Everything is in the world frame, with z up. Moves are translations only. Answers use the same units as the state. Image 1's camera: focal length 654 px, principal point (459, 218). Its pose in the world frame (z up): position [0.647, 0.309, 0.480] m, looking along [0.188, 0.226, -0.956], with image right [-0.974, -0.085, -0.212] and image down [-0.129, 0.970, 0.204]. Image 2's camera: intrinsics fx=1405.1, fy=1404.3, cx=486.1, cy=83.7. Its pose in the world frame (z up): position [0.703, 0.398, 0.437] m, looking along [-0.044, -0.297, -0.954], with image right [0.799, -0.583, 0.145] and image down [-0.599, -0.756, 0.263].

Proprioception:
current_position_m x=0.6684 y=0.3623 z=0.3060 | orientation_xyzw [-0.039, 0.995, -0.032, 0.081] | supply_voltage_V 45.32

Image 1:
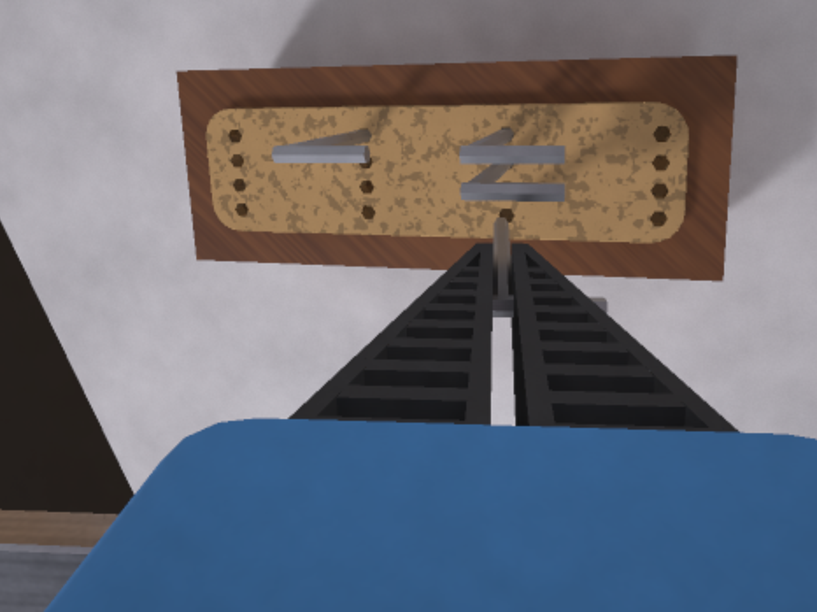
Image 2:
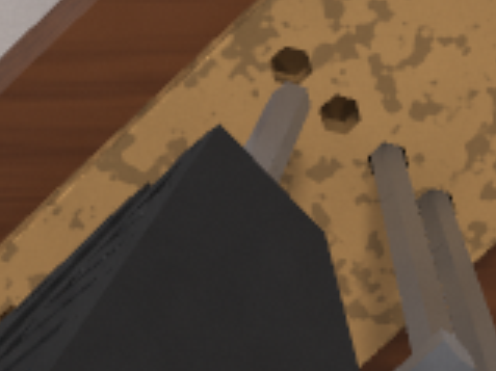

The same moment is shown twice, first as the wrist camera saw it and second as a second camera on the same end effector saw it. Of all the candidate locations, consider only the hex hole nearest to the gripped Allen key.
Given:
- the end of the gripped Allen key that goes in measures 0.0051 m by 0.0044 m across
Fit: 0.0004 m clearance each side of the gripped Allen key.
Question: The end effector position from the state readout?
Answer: x=0.6684 y=0.3623 z=0.3060
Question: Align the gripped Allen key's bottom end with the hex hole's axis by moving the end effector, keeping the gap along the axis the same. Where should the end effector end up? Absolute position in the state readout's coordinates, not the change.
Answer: x=0.6686 y=0.3626 z=0.3060
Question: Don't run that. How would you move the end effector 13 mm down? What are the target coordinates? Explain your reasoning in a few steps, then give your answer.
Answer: Now at x=0.6684 y=0.3623 z=0.3060
Move by x=0.0000 y=0.0000 z=-0.0130
x: 0.6684 + 0.0000 = 0.6684
y: 0.3623 + 0.0000 = 0.3623
z: 0.3060 - 0.0130 = 0.2930
Answer: x=0.6684 y=0.3623 z=0.2930
